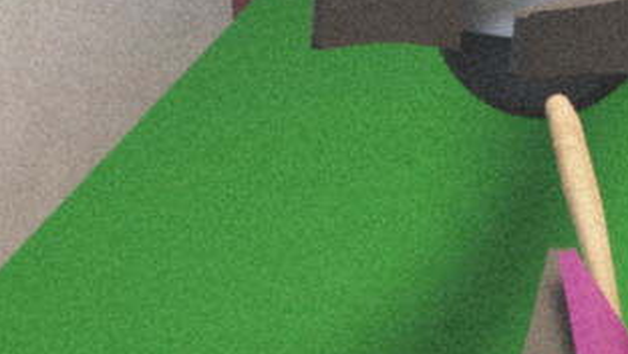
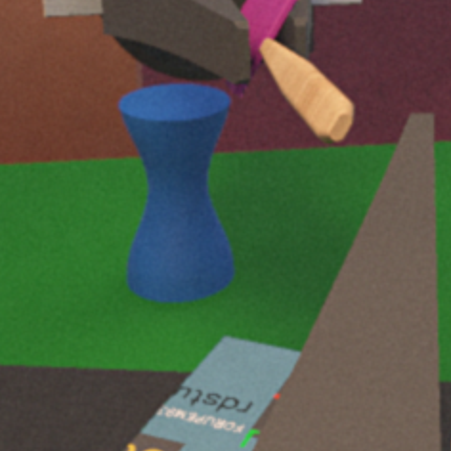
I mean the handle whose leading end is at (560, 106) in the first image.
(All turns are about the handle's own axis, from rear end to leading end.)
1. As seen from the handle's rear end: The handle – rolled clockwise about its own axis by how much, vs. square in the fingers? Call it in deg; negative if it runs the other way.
-31

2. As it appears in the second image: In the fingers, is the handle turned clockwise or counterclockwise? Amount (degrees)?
clockwise, 31°

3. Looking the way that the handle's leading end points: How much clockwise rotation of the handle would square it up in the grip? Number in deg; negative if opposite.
31
